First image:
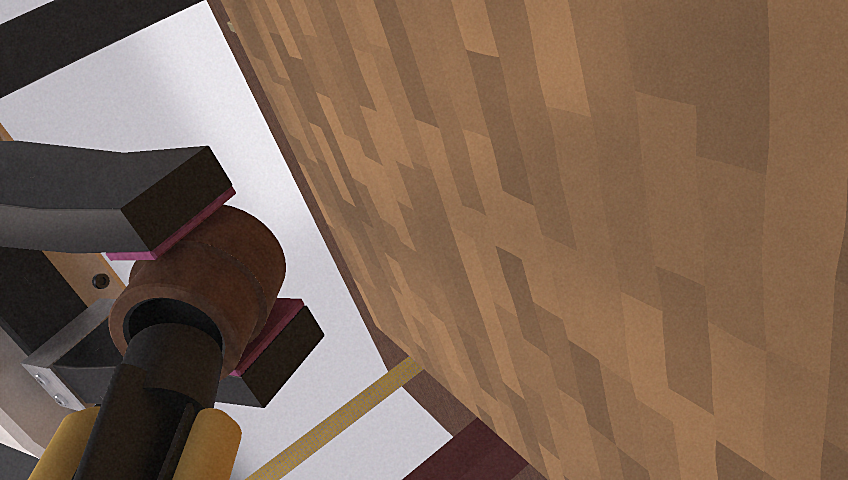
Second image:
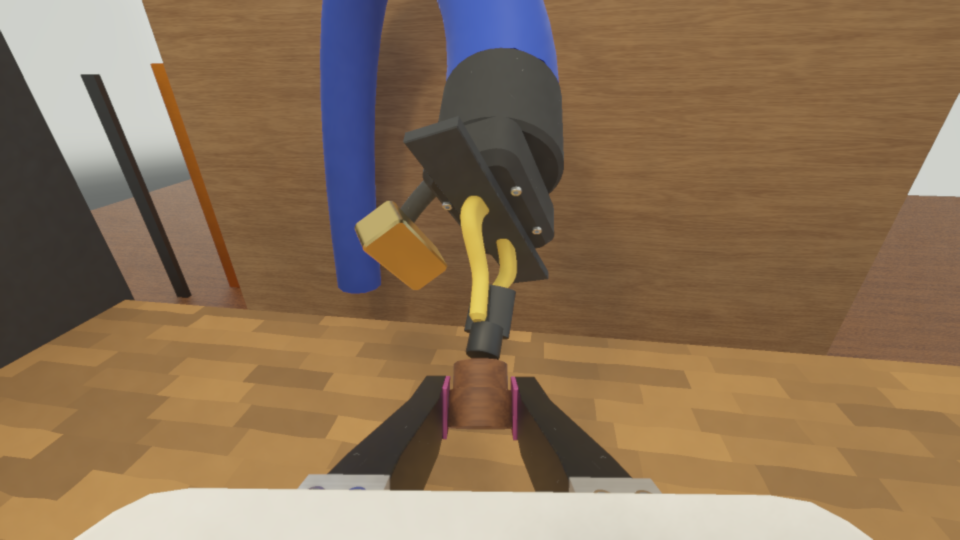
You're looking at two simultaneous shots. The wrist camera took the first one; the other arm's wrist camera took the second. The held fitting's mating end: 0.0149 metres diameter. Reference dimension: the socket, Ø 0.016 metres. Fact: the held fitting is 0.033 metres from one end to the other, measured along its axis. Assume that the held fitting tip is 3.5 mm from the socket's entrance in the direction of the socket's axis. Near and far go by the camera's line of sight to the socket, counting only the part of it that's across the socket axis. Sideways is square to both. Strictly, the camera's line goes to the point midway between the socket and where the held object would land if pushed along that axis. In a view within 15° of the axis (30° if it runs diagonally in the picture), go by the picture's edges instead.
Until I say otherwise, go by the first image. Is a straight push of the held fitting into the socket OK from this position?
Not yet. Tilt the held fitting's rear end 11° left, pivoting on its tip. Move the held fitting 2 mm left and 1 mm away from the camera. Then push it straight in.
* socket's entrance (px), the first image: (174, 339)
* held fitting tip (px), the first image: (176, 353)
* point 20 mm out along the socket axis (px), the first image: (118, 431)
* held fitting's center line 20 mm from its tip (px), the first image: (146, 462)
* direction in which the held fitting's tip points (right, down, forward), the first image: [-0.09, -0.61, 0.78]
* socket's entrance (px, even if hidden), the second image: (480, 363)
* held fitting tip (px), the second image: (482, 356)
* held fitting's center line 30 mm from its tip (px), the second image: (493, 294)
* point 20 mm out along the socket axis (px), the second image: (481, 318)
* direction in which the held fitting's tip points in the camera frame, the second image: [-0.18, 0.85, -0.50]
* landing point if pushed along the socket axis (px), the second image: (482, 364)
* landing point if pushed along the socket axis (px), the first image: (184, 339)

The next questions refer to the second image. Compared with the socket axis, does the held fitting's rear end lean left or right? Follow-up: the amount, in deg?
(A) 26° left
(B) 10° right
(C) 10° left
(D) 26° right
B

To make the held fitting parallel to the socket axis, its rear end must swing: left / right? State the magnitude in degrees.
left, 10°
